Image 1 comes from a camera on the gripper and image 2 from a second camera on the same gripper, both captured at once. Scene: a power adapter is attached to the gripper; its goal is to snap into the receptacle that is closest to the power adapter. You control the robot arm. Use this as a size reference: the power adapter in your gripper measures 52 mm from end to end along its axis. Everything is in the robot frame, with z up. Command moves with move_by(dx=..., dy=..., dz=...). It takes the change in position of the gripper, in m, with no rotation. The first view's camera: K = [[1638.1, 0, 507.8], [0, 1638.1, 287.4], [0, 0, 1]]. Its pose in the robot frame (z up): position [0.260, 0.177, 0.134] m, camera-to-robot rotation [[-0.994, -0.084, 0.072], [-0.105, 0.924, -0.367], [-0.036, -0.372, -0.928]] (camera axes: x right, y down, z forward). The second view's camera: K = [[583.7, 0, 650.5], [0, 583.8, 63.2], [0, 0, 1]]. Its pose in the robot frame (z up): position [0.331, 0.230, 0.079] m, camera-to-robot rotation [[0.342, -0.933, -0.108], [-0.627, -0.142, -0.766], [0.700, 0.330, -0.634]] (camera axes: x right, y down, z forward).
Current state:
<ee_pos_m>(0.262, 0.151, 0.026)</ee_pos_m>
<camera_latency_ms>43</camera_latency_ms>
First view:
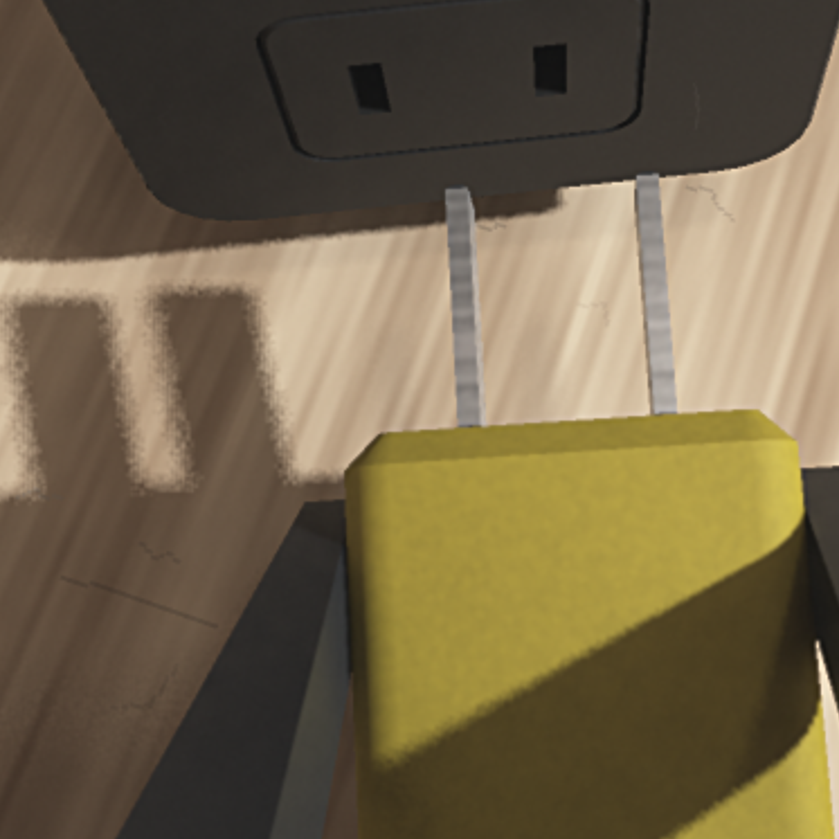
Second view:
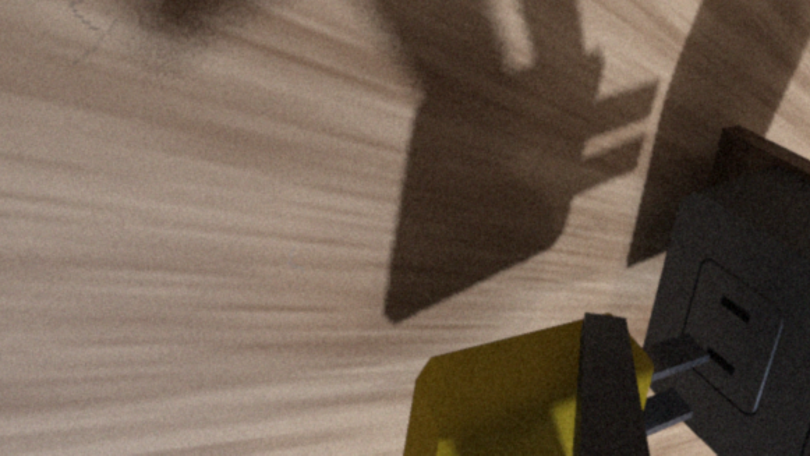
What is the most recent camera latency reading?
43 ms
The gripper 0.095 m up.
move_by(dx=0.000, dy=0.000, dz=0.095)
